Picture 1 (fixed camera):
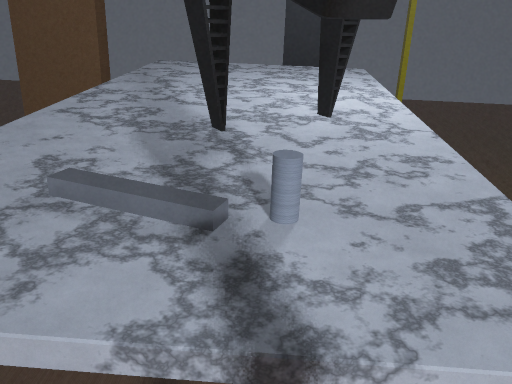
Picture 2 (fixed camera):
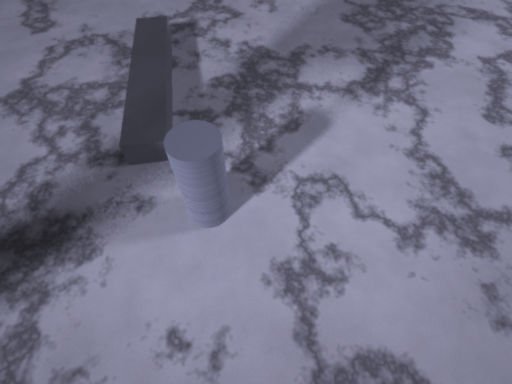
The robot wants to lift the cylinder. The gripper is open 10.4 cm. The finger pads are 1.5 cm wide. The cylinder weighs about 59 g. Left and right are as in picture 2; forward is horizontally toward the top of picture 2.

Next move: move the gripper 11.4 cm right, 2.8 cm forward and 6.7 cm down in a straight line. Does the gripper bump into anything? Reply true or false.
false
